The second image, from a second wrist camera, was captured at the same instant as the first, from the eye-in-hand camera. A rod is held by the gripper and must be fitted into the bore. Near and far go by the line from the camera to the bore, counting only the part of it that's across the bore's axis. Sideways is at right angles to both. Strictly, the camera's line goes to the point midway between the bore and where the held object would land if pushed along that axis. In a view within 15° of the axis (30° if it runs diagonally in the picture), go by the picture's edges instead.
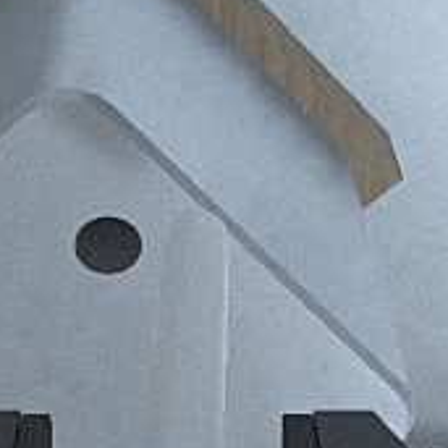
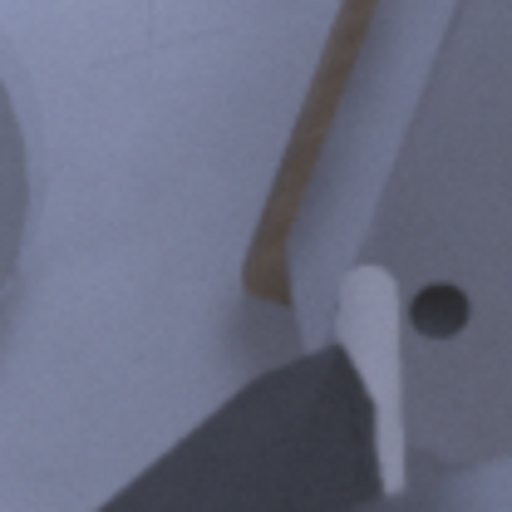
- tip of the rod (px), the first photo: (197, 238)
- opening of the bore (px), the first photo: (108, 245)
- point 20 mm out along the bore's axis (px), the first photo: (103, 376)
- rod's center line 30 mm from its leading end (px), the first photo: (184, 403)
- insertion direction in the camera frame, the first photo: [-0.02, -0.38, 0.93]
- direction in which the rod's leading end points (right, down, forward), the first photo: [0.05, -0.21, 0.98]
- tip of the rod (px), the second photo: (368, 290)
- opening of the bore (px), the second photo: (440, 311)
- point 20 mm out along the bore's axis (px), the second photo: (475, 380)
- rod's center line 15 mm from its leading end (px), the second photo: (368, 362)
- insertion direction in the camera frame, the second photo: [-0.13, -0.15, 0.98]
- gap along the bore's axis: 7.1 mm
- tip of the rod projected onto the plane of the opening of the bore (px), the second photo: (360, 269)
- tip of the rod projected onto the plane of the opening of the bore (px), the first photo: (195, 197)

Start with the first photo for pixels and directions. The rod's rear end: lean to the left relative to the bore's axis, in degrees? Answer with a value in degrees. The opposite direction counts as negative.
4

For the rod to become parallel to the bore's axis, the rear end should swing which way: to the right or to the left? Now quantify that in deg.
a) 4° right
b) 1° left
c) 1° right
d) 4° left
a

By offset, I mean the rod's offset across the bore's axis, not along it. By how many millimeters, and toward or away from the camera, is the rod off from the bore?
5.3 mm toward the camera.

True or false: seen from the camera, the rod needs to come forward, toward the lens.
False

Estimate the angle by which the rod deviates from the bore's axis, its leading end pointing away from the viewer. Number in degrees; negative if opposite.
10

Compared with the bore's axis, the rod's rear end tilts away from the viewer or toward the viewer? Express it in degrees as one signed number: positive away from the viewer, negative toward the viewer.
-10
